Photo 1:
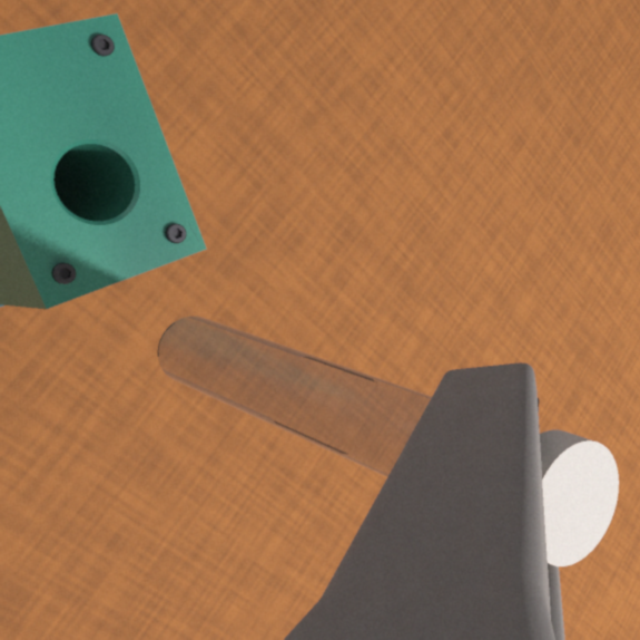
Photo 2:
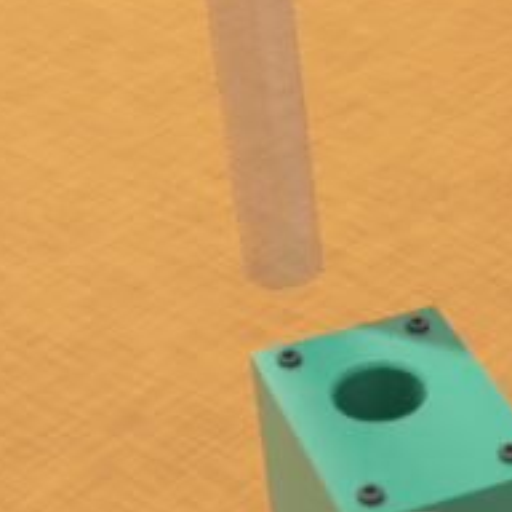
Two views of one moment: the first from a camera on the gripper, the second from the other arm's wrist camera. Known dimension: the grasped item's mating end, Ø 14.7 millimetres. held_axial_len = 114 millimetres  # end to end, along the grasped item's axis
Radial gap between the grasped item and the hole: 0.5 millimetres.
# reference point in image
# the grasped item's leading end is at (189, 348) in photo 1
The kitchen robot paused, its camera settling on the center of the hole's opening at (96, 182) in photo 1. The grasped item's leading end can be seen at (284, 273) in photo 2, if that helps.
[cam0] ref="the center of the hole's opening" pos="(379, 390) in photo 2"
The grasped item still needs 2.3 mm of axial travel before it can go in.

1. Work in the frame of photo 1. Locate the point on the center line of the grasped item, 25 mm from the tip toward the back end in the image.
(247, 372)
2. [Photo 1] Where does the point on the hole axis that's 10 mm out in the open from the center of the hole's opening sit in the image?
(115, 179)
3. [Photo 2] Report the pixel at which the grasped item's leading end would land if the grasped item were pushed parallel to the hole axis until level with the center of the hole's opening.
(285, 283)
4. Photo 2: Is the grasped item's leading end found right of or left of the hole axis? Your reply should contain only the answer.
left
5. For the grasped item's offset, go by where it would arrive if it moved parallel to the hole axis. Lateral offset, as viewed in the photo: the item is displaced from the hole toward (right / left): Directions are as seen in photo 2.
Left
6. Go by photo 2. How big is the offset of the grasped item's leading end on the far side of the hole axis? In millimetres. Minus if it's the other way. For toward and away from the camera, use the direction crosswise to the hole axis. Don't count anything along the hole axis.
36.0
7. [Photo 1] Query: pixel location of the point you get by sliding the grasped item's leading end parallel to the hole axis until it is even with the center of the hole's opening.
(184, 348)
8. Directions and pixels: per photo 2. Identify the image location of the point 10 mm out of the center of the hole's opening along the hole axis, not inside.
(376, 342)
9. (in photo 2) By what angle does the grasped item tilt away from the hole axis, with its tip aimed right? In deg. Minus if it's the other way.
1
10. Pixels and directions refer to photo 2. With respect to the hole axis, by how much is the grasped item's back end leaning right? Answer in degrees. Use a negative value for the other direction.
-1
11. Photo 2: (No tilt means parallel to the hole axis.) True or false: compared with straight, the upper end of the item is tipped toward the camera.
False
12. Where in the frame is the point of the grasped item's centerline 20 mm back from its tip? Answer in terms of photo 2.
(271, 171)
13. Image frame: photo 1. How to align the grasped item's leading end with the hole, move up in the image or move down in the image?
up
